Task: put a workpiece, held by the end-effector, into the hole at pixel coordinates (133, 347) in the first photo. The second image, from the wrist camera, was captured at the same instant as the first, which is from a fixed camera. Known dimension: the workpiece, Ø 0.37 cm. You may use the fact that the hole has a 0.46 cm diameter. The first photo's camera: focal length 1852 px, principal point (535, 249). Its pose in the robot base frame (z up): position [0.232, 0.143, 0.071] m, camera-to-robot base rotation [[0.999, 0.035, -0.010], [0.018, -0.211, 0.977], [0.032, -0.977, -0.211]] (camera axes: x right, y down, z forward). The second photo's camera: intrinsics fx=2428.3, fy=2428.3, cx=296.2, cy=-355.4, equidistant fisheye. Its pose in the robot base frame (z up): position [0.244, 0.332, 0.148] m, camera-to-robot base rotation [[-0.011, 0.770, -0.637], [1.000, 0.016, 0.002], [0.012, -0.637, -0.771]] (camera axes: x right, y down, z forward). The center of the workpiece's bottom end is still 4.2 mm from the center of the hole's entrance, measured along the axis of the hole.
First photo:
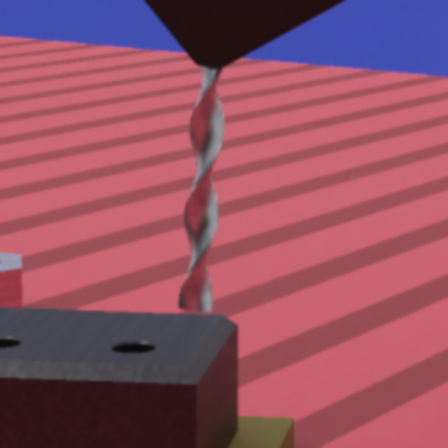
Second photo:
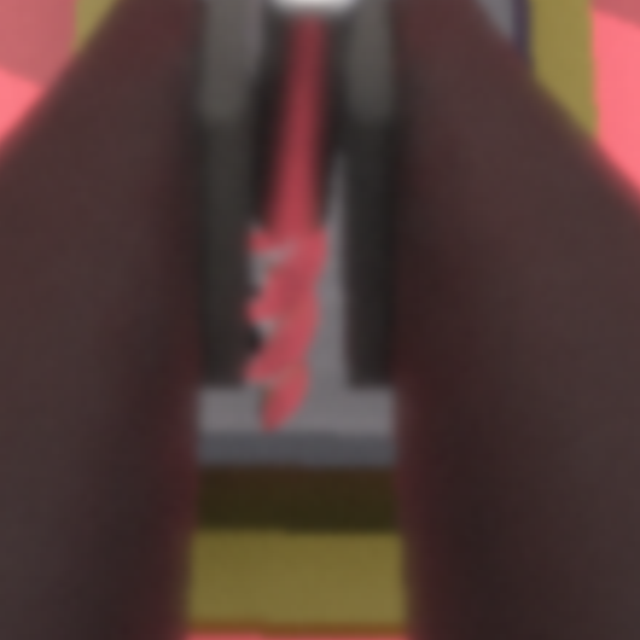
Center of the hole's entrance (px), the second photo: (267, 323)
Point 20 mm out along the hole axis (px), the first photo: (131, 159)
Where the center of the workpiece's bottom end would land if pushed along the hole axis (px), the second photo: (272, 426)
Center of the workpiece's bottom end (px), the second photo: (272, 399)
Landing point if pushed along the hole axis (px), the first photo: (195, 348)
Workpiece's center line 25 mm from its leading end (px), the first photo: (210, 72)
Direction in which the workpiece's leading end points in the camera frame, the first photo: [-0.10, 0.98, 0.19]
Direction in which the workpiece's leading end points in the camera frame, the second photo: [-0.04, 0.59, 0.81]

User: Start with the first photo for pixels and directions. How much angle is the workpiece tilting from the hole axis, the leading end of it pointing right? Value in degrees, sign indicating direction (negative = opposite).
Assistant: -4.0

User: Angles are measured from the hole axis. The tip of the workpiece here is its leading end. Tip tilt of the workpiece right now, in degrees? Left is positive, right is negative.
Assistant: +4.0°
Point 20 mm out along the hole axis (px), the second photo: (268, 165)
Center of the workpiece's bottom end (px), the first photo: (195, 309)

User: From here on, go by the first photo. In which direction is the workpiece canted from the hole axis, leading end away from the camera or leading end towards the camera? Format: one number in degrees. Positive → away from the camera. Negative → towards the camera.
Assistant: -0.7

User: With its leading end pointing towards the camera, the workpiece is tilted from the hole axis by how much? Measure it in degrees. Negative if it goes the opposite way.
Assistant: 0.7
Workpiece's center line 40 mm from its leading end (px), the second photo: (301, 91)

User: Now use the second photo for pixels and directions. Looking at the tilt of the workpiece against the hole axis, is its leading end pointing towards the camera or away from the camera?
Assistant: Away

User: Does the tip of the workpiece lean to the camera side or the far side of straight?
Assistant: It leans to the far side, by 3.7°.
